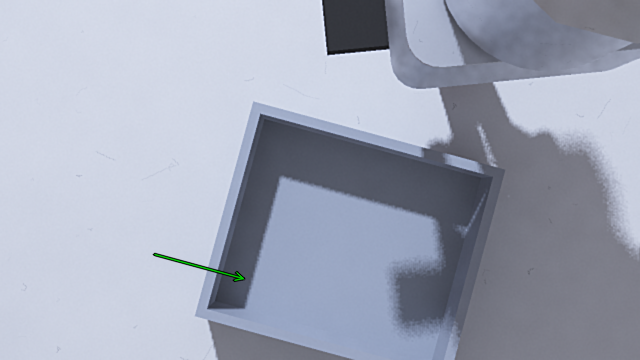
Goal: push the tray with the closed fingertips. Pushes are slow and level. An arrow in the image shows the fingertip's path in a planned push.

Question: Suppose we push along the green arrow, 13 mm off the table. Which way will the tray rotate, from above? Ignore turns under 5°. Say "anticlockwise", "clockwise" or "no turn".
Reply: anticlockwise
